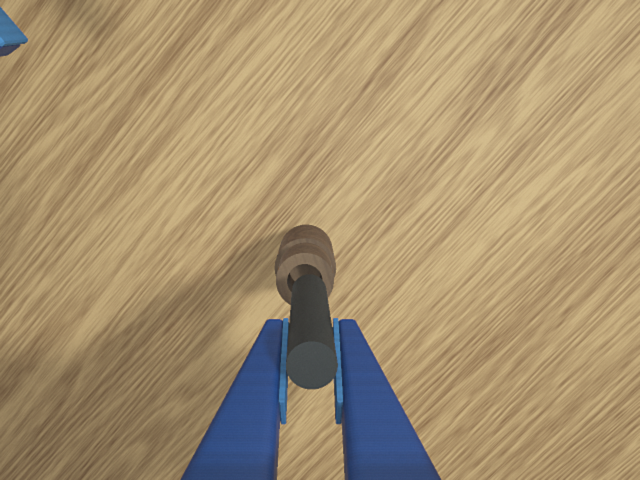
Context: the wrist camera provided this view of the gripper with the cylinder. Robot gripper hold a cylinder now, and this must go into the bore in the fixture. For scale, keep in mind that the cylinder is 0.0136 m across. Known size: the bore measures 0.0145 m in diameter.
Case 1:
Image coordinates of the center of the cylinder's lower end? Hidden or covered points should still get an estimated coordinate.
(309, 290)
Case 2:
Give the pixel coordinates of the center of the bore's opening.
(304, 281)
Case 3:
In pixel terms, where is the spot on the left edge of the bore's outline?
(287, 280)
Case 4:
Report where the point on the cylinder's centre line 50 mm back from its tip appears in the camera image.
(311, 344)
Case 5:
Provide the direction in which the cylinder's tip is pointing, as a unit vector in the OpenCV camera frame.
[-0.01, -0.20, 0.98]
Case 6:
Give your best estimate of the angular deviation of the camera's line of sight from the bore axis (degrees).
17 degrees
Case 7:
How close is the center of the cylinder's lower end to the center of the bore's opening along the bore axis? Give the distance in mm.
7 mm
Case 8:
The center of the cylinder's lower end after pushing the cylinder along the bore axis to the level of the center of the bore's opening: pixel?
(309, 285)
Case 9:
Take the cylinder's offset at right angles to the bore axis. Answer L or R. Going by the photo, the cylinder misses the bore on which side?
R
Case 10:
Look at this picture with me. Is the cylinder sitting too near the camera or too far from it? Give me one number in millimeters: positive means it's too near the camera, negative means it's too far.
-2 mm
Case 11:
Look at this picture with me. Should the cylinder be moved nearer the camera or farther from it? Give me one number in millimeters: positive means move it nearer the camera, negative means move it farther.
+2 mm
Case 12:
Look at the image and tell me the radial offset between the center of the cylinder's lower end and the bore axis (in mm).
3 mm
